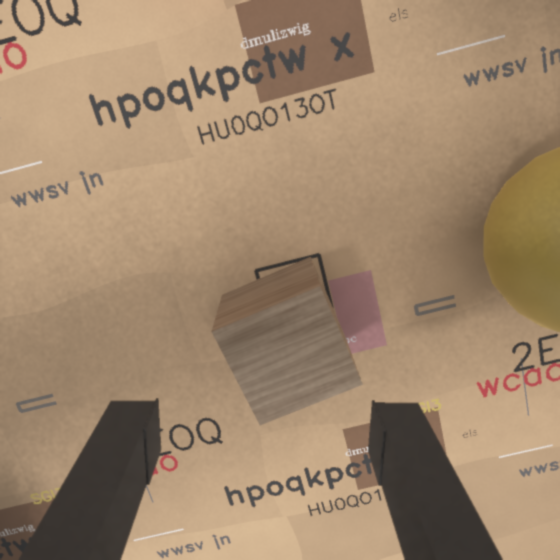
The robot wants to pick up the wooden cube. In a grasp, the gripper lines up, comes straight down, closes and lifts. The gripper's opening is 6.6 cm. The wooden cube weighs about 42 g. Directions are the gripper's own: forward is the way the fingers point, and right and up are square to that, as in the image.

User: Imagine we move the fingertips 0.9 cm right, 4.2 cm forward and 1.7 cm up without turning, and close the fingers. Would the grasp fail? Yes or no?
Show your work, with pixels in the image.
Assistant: Open fingertips: (205, 324) and (376, 326)
Their height above the table: 2.5 cm
Way in: clear.
The fingers overlap it by 1.7 cm from their tips.
Width at the pads: 5.0 cm
Once gripped, the pads press on it about 10° from head-on.
Weight: about 42 g
Center of mass: (286, 336), 0.7 cm horizontally from the middle of where it's gripped
The pads can hold that.
Answer: No
